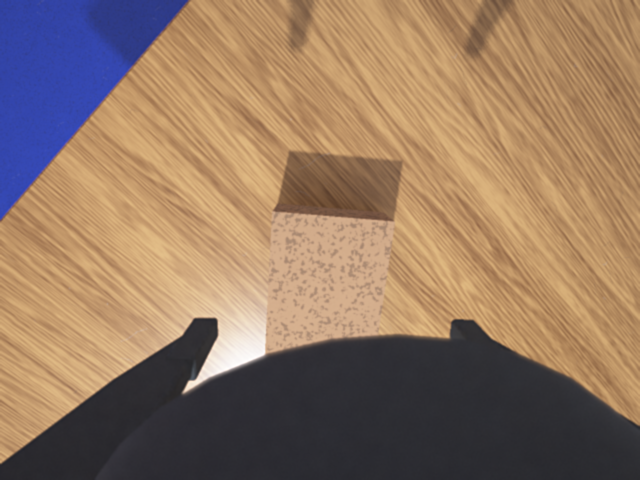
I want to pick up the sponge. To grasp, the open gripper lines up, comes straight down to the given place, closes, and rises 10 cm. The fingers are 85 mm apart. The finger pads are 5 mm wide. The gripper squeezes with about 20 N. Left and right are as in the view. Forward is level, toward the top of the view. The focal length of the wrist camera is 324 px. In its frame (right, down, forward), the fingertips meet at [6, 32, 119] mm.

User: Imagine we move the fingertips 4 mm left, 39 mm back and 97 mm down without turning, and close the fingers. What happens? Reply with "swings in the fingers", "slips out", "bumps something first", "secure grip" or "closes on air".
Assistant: secure grip

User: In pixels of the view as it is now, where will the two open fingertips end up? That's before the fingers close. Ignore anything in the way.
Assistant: [256, 305] and [379, 306]

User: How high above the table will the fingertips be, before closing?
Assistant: 9 mm
